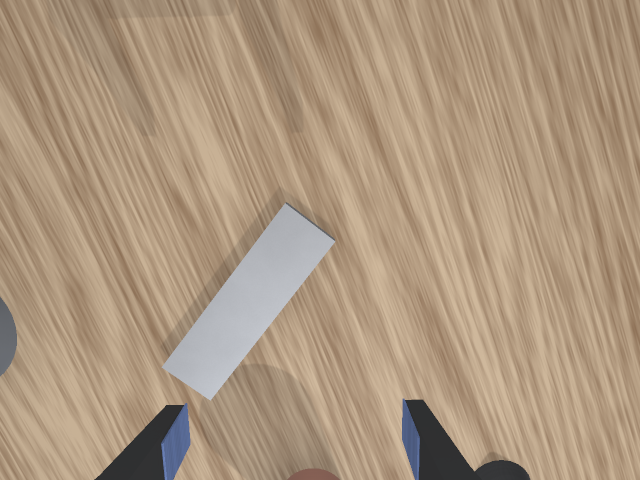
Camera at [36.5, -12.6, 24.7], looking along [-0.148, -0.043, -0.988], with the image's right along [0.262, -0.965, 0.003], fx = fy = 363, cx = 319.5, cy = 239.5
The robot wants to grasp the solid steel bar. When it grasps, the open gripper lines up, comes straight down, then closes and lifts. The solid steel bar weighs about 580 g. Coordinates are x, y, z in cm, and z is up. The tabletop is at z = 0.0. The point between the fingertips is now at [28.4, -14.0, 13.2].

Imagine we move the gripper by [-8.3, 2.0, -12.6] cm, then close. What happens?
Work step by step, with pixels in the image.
Open fingertips: [199, 403] and [302, 400]
Their height above the table: 0.6 cm
Way in: clear.
The fingers overlap it by 0.7 cm from their tips.
They only catch its edge, so the first finger pushes it aside.
Answer: A finger catches its edge, and pushes it aside.

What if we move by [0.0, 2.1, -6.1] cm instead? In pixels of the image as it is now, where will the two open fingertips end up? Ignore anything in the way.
[190, 336] and [335, 332]

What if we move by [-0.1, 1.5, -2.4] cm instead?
[174, 379] and [354, 375]

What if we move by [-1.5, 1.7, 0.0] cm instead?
[132, 450] and [343, 446]

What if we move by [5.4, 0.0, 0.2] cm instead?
[222, 280] and [453, 274]
